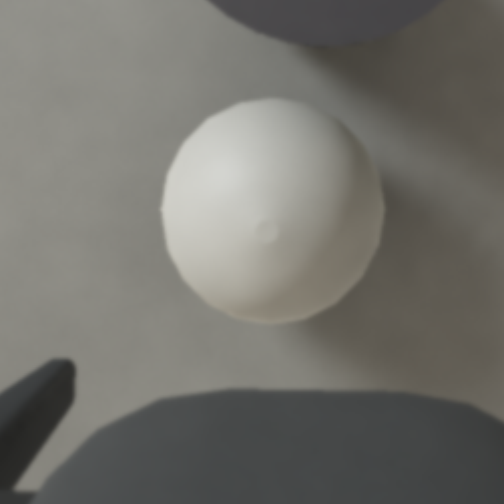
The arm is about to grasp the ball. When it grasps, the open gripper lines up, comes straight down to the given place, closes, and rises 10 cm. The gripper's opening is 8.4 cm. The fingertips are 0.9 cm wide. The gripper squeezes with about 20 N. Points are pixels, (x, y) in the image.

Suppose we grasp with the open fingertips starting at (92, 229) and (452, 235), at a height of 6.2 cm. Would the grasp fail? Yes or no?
Yes
